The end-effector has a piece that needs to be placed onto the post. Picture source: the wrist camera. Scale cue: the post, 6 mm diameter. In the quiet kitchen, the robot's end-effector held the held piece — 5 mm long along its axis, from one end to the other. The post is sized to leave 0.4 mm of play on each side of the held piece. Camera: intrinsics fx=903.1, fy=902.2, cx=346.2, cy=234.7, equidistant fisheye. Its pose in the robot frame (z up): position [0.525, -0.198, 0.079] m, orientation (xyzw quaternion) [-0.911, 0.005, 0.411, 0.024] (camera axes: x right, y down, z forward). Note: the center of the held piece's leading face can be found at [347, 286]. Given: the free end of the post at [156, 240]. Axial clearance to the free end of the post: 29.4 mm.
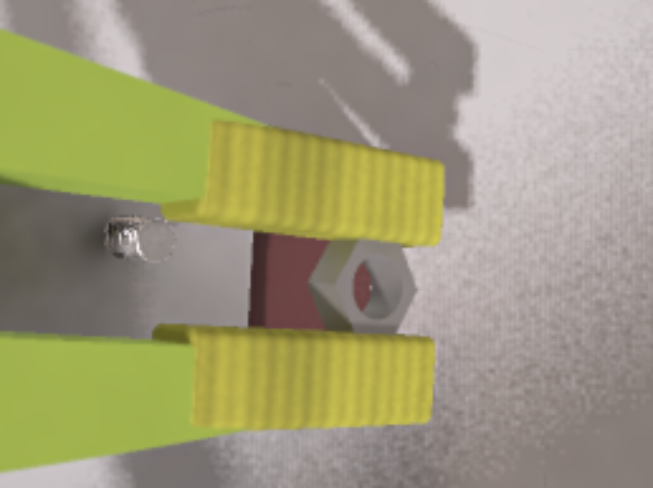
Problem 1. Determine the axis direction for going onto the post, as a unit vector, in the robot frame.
[-1.00, 0.07, 0.00]
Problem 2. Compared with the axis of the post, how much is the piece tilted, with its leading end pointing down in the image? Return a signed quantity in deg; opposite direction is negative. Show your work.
Leading end at [347, 286]
10 mm back along its center line: [410, 287]
If it were straight, that would be at [413, 295]
The difference has a component of 7.7 px up in the image
At about 10.1 px/mm, that's 7.7 / 10.1 = 0.8 mm
Its tail end leans asin(0.8 / 10) = 5° that way, so its leading end points down in the image
Answer: 5
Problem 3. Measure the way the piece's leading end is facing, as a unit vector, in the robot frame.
[-1.00, -0.01, -0.05]
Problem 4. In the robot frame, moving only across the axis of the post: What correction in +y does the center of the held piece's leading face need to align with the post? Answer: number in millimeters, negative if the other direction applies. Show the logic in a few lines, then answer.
Move down in the image ≈ -2.7 mm, along [-0.07, -0.99, 0.08]
Move away from the camera ≈ -7.2 mm, along [-0.01, -0.08, -1.00]
y: -2.7 × -0.99 + -7.2 × -0.08 = 3.2 mm
Answer: 3.2
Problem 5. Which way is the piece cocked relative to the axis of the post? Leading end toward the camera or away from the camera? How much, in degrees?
3° away
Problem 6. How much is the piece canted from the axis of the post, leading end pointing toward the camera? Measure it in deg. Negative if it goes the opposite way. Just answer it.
-3
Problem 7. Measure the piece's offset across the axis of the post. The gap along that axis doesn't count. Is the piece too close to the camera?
No.
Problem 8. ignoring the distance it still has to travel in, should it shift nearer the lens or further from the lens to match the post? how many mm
nearer the lens, 7.2 mm
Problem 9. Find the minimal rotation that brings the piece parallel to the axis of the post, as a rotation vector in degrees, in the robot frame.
[0, 3, -5]
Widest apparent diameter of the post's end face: 45 px
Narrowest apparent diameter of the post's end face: 38 px
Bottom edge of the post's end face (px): [154, 263]
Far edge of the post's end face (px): [175, 243]
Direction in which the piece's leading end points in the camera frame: [-0.62, 0.04, 0.78]
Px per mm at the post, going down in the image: 7.8
